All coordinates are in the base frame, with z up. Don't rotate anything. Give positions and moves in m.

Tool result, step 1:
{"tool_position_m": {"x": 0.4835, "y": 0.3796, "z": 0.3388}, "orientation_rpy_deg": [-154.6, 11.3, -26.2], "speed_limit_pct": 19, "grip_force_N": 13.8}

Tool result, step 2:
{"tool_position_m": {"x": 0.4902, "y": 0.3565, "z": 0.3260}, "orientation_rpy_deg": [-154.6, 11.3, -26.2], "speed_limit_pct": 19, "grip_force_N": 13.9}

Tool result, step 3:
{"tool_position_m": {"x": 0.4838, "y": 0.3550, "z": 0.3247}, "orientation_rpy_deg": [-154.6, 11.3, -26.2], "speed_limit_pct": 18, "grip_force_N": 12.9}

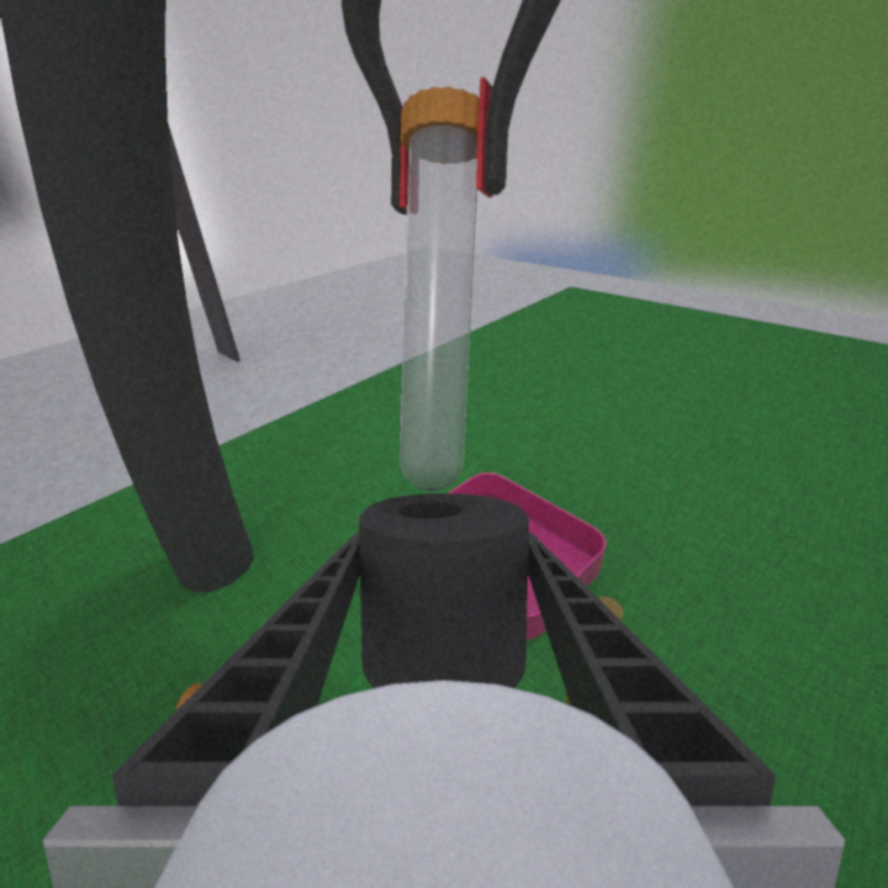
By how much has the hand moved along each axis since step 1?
{"x": 0.0003, "y": -0.0246, "z": -0.0141}
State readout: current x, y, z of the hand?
{"x": 0.4838, "y": 0.3550, "z": 0.3247}
